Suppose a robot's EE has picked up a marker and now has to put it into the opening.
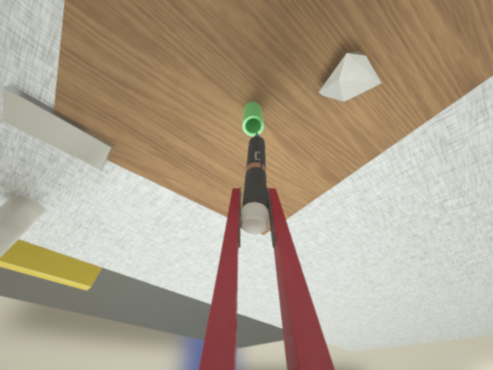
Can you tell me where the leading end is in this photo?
(257, 133)

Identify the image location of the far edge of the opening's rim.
(253, 133)

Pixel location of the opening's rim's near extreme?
(252, 118)

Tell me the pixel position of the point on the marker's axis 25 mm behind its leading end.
(256, 145)

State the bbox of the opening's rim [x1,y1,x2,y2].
[245, 118, 261, 133]

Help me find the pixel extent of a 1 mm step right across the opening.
1.0

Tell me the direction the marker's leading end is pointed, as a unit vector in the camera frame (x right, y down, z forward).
[0.07, -0.64, 0.77]

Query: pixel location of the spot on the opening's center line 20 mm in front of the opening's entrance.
(253, 135)

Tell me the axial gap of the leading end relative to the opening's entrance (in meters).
0.0075

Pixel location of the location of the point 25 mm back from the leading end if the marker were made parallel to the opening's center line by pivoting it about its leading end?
(258, 146)

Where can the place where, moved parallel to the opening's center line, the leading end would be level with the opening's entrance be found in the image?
(256, 129)

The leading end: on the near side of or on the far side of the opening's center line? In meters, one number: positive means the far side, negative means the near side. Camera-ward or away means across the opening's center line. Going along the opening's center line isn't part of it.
0.0039

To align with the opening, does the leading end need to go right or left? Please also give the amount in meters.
0.0034 m left

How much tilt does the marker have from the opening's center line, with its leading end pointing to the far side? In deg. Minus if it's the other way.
3

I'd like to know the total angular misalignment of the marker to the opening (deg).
4
